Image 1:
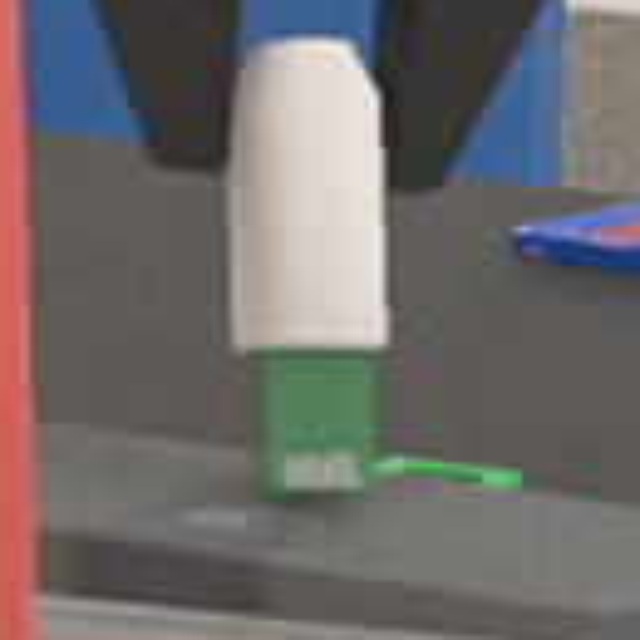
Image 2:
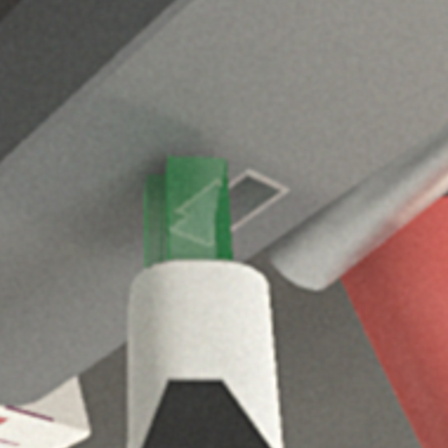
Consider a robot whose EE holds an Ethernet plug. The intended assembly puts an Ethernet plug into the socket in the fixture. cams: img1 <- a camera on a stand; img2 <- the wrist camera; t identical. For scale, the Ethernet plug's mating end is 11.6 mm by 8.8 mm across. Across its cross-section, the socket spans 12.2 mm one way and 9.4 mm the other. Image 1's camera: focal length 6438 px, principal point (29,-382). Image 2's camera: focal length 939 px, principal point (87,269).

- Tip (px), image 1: (313,493)
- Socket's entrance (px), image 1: (253,521)
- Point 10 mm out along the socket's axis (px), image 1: (256,428)
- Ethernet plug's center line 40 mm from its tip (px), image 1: (303,118)
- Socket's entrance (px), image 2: (227,209)
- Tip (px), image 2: (191,187)
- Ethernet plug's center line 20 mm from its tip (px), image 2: (197,336)
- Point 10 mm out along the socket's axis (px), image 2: (252,275)
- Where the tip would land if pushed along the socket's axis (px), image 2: (188,177)
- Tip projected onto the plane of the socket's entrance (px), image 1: (313,506)
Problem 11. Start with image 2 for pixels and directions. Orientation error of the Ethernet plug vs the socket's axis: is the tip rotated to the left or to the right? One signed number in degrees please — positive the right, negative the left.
+13
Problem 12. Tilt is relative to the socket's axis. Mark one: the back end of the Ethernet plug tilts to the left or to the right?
left
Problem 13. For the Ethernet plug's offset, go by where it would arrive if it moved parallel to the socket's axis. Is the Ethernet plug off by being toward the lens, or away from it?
Toward the lens, 9.8 mm.
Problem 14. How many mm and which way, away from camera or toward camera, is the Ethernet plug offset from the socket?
9.8 mm toward the camera.
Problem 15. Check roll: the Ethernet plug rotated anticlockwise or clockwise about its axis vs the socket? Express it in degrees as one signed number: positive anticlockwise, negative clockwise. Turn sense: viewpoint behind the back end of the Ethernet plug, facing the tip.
+43
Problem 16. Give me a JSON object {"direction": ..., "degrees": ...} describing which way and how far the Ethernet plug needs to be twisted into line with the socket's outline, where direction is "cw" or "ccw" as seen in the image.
{"direction": "cw", "degrees": 43}
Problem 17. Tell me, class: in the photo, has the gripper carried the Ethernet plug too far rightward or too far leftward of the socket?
It has carried it too far leftward.
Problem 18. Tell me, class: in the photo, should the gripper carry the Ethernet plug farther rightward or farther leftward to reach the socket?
It should carry it farther rightward.
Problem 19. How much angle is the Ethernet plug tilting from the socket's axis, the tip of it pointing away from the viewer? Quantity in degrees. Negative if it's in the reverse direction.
+5
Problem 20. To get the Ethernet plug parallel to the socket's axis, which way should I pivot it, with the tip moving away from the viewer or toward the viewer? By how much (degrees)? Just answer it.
Toward, 5 degrees
